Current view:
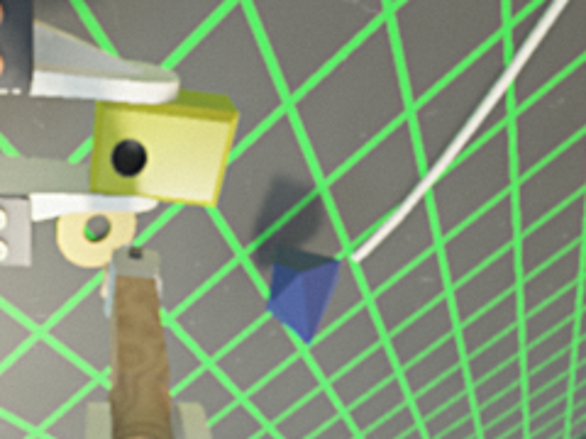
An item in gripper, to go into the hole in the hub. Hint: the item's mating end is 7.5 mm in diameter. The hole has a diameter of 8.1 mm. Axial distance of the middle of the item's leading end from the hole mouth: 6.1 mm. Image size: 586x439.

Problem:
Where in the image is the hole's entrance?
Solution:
[129, 158]
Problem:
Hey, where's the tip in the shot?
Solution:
[128, 255]
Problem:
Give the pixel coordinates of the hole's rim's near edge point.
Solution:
[127, 139]
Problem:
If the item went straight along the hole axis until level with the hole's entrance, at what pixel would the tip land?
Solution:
[127, 243]
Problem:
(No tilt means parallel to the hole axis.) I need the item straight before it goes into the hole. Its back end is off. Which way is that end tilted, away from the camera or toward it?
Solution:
Toward the camera.
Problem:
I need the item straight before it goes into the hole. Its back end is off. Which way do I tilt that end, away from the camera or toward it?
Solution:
Away from the camera.
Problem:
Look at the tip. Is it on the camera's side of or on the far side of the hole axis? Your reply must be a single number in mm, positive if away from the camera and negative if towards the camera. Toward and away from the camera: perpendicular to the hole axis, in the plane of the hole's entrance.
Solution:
21
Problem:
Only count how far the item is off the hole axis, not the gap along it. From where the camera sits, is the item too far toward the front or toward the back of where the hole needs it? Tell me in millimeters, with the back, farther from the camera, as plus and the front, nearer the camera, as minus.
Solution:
+21 mm
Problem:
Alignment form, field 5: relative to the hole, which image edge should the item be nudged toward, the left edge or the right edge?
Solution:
Right edge
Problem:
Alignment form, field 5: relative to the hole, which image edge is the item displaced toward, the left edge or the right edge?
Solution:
Left edge
